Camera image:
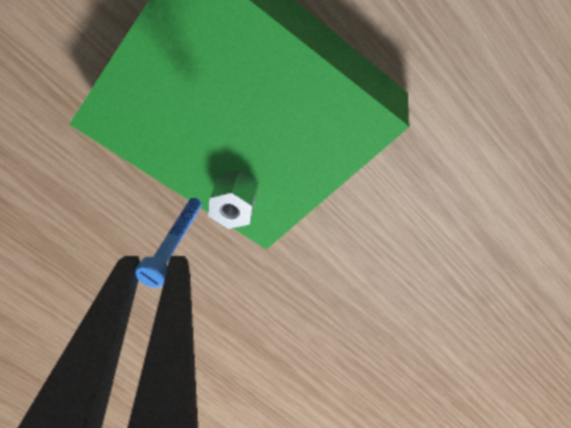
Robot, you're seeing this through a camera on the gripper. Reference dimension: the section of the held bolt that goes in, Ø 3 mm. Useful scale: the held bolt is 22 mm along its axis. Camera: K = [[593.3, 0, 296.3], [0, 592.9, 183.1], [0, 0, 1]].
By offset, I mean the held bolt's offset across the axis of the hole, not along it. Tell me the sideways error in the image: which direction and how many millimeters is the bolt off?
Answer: Left, 8 mm

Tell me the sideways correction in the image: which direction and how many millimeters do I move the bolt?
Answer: Right, 8 mm

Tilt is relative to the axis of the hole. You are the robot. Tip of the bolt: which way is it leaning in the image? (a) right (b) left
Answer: a

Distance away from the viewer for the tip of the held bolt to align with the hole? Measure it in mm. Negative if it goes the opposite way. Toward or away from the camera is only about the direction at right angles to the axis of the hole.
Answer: 13
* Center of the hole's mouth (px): (229, 211)
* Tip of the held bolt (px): (195, 202)
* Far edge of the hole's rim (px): (227, 217)
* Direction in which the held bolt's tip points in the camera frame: [0.26, -0.60, 0.75]
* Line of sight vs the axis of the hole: 44°

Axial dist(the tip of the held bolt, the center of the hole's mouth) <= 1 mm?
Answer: No
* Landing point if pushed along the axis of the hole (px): (211, 162)
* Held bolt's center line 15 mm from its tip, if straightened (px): (175, 254)
